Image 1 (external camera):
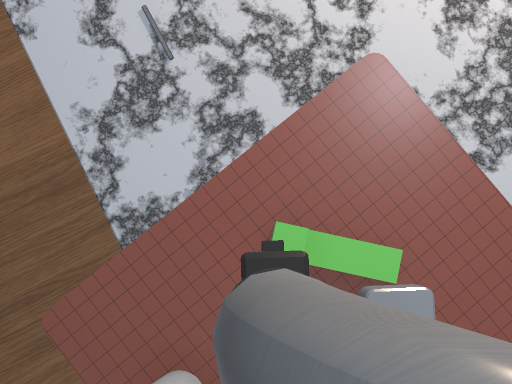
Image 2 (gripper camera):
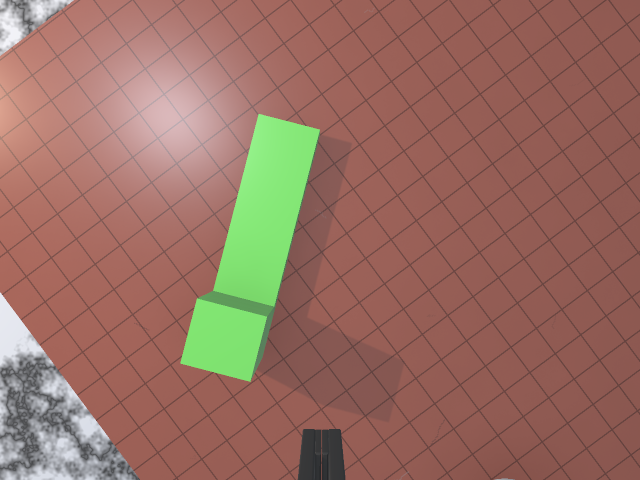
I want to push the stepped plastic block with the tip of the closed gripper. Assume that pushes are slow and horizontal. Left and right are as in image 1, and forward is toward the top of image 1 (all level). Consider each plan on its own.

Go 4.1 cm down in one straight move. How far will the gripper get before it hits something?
All the way

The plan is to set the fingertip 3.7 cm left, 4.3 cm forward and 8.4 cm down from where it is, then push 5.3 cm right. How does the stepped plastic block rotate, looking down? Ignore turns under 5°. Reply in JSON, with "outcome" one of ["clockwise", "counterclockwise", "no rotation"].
{"outcome": "no rotation"}

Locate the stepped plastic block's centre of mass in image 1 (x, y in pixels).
[316, 248]

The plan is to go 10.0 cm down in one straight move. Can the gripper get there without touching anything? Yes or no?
Yes

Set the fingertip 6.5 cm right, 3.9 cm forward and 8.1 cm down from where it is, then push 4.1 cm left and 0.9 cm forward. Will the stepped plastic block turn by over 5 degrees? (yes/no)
no
